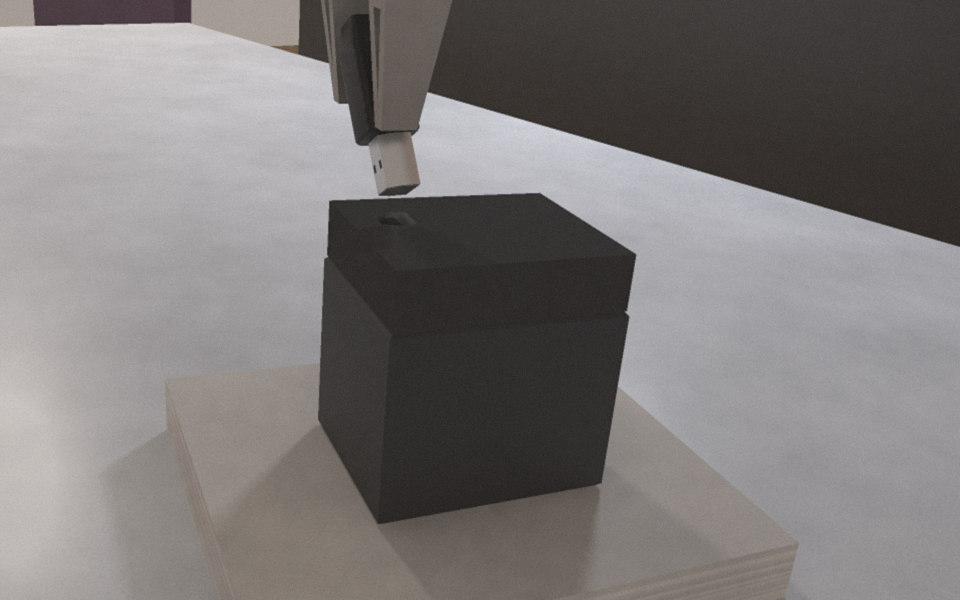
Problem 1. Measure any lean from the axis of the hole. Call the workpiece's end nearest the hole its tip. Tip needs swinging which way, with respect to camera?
Away from the camera.
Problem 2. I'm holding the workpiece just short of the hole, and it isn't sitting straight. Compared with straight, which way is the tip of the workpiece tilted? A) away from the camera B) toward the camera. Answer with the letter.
B
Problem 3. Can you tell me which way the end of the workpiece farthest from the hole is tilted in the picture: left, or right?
Left
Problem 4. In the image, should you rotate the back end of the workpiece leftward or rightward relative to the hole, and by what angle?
Rightward, 14°
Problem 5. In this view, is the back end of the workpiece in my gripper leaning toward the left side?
Yes
